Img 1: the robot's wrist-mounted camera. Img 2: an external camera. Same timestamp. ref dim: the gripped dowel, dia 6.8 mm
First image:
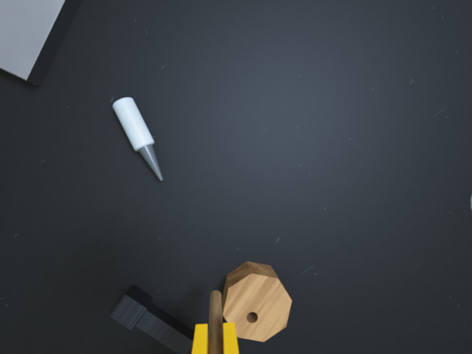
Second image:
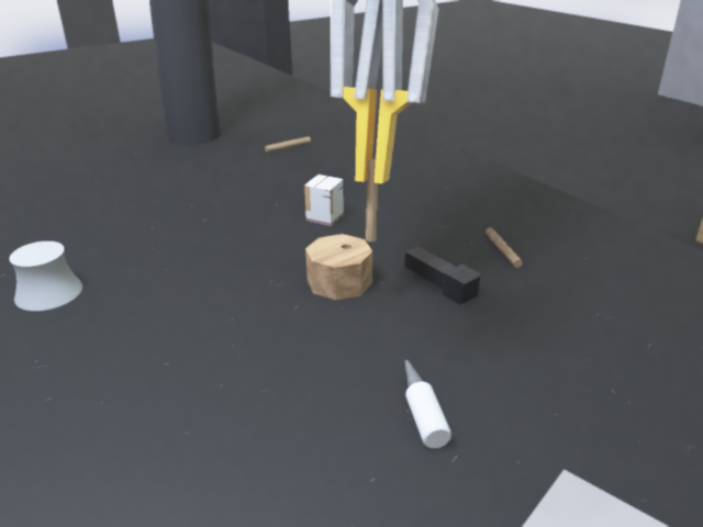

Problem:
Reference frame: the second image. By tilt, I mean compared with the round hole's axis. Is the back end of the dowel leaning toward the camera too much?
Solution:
No

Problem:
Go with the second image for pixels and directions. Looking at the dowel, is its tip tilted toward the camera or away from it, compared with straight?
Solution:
toward

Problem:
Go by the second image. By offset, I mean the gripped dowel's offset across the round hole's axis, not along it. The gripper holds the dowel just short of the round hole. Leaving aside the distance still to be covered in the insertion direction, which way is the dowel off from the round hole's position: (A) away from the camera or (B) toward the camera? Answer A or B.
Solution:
B

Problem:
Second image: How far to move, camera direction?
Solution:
30.7 mm away from the camera.

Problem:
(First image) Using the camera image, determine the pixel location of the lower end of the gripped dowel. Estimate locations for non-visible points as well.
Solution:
[215, 295]

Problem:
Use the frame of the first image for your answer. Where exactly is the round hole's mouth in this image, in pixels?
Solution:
[252, 317]

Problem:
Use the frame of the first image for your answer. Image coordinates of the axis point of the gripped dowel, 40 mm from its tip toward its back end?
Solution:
[215, 341]

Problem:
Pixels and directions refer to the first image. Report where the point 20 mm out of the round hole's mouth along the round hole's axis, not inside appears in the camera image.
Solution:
[256, 334]

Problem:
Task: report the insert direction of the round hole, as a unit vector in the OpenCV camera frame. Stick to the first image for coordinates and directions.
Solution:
[-0.07, -0.02, 1.00]

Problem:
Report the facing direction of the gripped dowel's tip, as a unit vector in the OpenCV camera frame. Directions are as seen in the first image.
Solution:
[-0.07, -0.12, 0.99]

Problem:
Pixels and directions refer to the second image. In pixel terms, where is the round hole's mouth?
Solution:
[346, 246]

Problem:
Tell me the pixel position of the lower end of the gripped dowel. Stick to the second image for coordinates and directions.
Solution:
[370, 239]

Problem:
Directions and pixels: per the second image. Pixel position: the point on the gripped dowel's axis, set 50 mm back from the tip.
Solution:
[373, 166]

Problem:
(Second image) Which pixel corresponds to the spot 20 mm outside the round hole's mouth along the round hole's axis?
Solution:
[345, 221]

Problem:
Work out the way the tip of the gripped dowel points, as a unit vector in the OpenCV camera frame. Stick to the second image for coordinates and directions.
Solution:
[-0.01, 0.91, 0.42]

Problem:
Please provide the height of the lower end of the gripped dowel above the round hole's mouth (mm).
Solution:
22.1 mm

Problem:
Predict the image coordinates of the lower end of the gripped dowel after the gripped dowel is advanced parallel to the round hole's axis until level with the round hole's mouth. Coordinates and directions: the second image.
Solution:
[370, 268]

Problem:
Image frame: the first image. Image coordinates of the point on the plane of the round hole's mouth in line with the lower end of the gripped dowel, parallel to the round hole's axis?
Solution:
[216, 281]

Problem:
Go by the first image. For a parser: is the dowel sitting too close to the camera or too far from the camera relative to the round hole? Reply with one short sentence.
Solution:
It is too close to the camera.

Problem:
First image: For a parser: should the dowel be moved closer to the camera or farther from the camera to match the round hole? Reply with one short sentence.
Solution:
It should be moved farther from the camera.

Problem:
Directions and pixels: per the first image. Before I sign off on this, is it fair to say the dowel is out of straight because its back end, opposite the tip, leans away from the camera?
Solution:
Yes

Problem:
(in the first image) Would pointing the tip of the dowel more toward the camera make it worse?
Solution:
Yes
